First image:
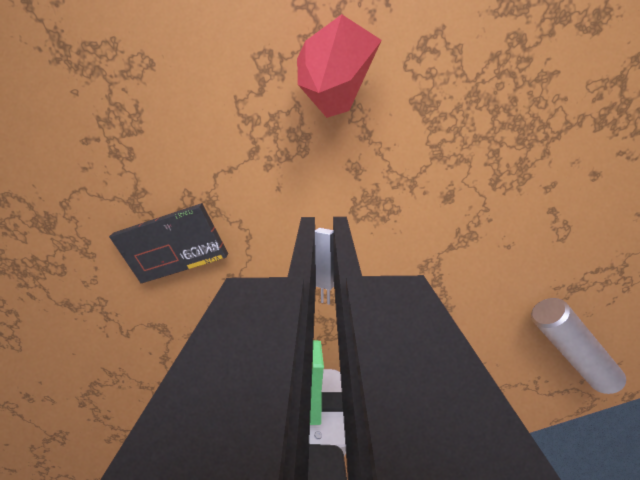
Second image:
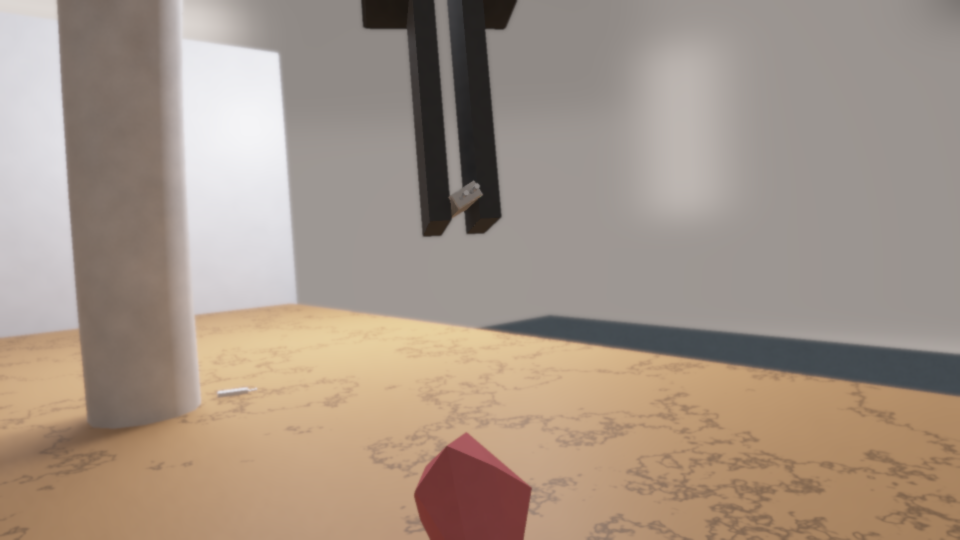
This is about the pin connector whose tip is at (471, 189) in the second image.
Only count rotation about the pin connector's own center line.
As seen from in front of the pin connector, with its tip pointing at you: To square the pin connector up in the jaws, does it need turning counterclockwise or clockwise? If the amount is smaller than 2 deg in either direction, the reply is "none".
Clockwise
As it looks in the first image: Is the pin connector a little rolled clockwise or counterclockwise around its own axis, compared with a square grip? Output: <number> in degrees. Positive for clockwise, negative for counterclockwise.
28.6
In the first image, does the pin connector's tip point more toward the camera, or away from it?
Away
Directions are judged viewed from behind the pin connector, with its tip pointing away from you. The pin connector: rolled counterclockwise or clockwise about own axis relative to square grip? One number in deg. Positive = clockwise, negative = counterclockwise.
28.6
